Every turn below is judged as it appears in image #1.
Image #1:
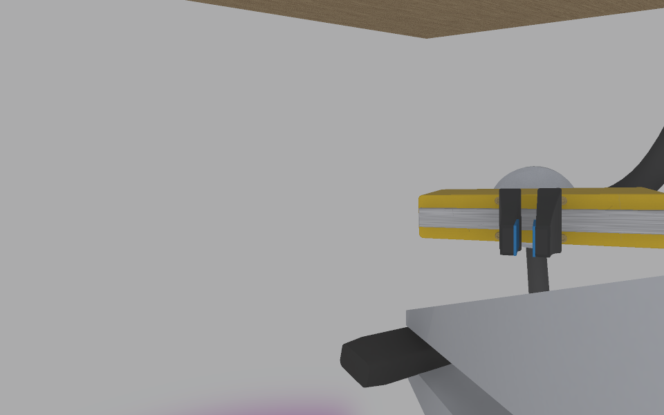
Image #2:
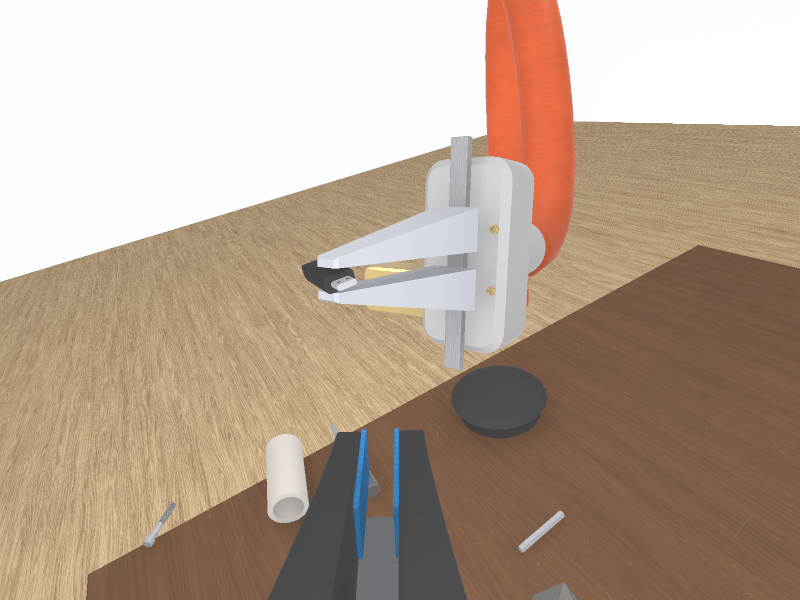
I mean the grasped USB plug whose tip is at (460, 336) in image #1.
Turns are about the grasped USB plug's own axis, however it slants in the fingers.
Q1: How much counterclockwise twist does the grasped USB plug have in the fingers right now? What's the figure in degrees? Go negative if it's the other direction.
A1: -18
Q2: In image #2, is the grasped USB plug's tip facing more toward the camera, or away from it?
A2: Toward
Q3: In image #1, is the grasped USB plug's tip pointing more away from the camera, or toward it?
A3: Away
